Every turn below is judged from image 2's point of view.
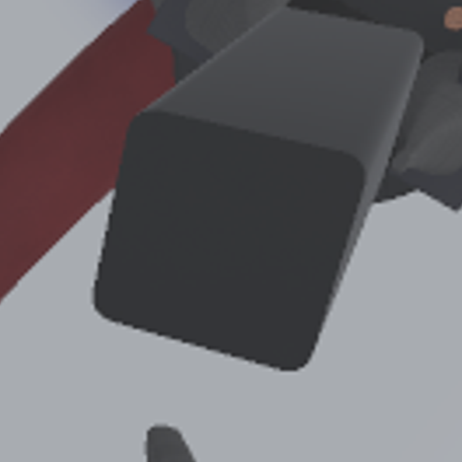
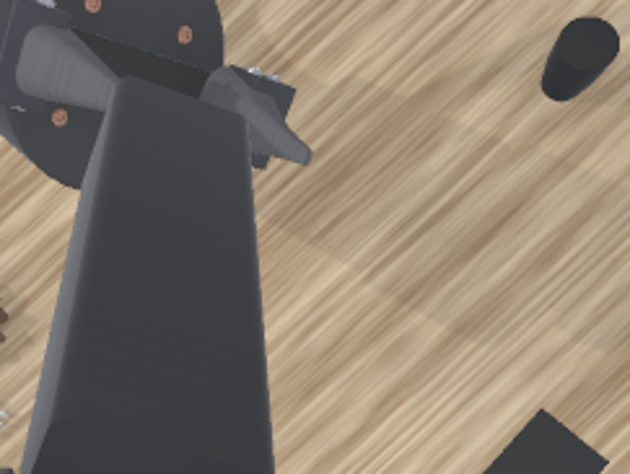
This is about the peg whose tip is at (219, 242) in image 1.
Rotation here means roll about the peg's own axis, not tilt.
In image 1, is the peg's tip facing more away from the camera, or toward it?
Toward
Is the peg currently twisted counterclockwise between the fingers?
No
